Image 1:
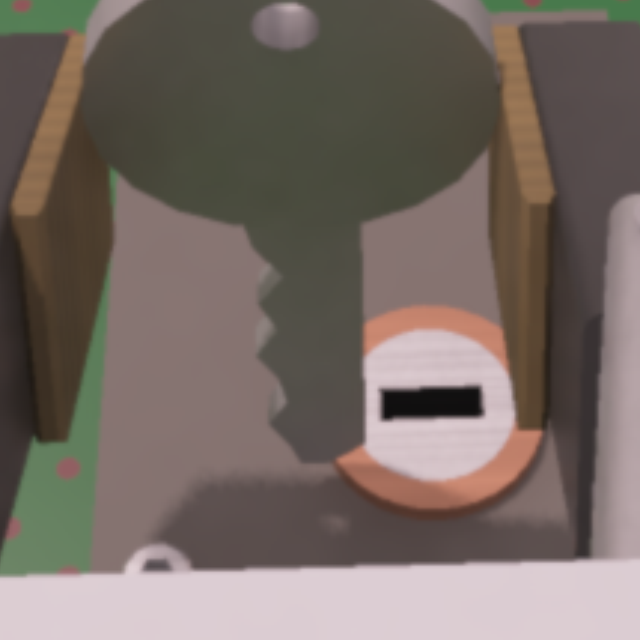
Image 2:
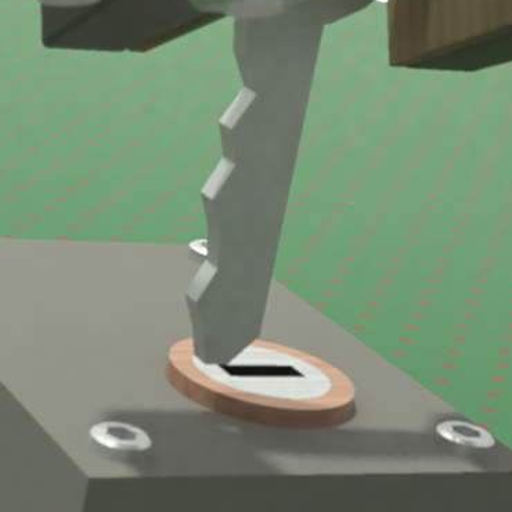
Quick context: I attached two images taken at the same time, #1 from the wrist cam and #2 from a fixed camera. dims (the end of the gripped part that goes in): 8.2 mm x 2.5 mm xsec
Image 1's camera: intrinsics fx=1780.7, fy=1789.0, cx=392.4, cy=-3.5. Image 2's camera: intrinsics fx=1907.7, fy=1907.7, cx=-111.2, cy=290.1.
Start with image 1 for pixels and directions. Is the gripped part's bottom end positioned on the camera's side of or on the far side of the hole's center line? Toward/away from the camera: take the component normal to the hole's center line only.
camera's side
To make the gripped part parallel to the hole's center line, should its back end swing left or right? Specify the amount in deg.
1° right
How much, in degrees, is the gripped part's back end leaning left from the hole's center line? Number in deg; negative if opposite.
1
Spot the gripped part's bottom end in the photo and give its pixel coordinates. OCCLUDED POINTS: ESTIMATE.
(316, 448)
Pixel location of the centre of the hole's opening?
(431, 403)
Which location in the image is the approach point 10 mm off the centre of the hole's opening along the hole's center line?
(435, 340)
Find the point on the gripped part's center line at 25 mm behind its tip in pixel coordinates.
(304, 278)
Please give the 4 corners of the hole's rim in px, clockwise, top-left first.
(378, 388), (482, 384), (485, 418), (380, 421)
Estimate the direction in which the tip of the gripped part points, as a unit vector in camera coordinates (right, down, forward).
[0.00, 0.67, 0.74]
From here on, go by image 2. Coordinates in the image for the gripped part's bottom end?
(210, 359)
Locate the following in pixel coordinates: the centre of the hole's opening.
(261, 371)
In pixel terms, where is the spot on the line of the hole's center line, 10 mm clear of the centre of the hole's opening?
(281, 280)
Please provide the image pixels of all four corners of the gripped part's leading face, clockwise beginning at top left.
(193, 354), (216, 354), (227, 364), (205, 364)
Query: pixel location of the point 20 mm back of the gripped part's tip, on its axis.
(249, 164)
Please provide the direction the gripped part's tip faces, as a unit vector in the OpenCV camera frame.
[-0.13, 0.93, 0.34]
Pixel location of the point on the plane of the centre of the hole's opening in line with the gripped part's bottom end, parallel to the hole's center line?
(203, 394)
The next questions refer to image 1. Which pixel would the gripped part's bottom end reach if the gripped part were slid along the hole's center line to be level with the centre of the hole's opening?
(316, 470)
